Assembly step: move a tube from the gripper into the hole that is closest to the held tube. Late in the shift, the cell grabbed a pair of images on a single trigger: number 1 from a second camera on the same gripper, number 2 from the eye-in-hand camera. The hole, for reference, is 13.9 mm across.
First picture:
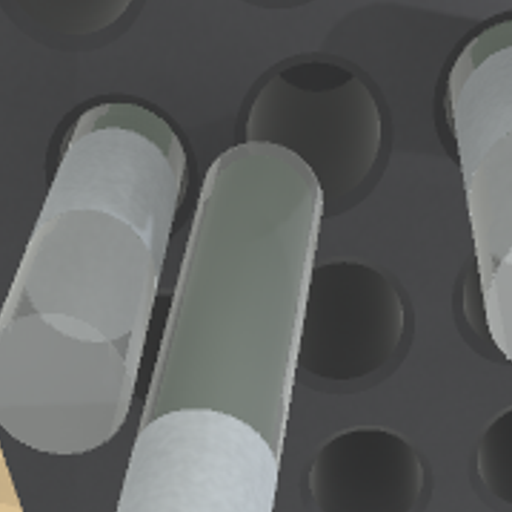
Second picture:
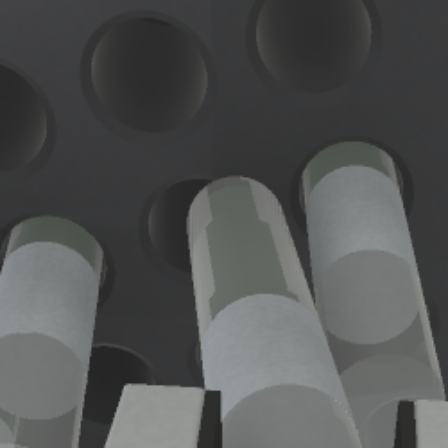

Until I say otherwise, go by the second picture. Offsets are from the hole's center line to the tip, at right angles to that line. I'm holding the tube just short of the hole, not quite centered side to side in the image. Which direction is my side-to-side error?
Rightward.
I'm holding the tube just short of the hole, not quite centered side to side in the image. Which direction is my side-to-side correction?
Leftward.
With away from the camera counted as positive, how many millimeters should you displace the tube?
4.3 mm
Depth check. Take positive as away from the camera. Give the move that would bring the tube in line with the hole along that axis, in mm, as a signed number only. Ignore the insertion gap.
+4.3
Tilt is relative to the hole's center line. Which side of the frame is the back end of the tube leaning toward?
Right
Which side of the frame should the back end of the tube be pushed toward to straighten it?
Left
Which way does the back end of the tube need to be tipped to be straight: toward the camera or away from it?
The back end needs to be tipped away from the camera.
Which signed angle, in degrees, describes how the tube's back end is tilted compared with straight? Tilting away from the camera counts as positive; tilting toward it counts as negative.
-11°
